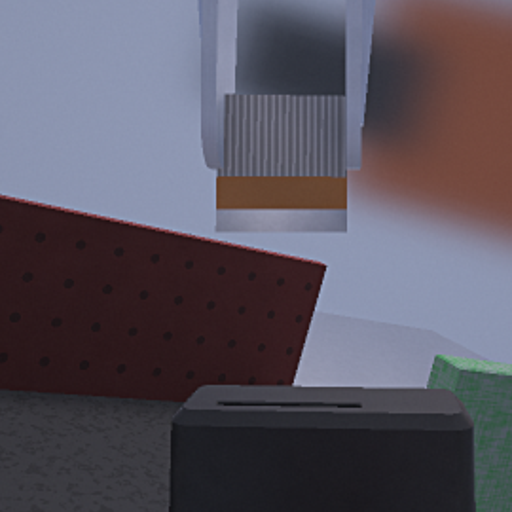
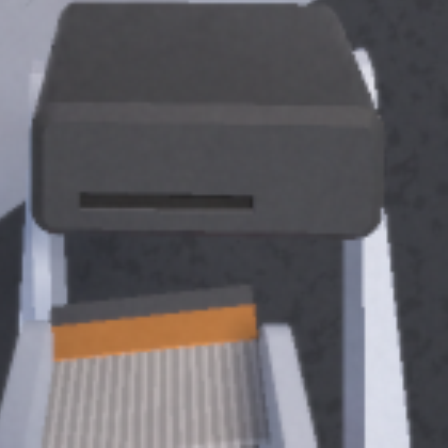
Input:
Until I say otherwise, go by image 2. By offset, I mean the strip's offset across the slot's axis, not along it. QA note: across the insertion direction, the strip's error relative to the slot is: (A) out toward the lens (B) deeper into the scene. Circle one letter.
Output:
A
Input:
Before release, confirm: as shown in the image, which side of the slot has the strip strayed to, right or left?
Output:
Left
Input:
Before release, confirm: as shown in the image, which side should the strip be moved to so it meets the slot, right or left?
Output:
Right
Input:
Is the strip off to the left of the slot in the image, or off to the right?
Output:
It's off to the left.
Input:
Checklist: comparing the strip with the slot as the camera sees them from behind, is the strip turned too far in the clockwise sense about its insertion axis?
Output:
No
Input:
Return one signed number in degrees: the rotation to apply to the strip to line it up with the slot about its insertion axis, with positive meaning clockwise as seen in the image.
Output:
7
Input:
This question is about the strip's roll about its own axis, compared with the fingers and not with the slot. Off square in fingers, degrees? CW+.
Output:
-7°
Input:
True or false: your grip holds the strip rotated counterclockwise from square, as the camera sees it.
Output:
True
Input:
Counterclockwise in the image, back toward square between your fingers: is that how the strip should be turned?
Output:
No
